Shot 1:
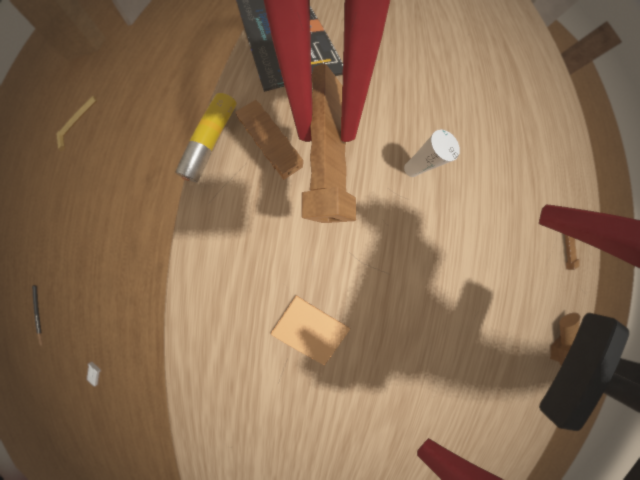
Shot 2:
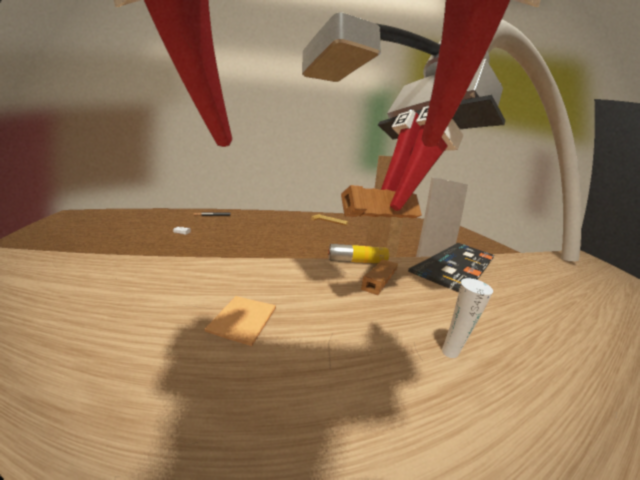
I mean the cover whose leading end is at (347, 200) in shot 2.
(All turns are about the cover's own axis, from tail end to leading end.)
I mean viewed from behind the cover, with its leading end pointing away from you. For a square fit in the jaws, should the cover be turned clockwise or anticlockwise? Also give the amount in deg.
27 degrees anticlockwise
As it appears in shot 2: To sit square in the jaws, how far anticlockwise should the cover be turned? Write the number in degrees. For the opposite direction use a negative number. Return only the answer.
-27
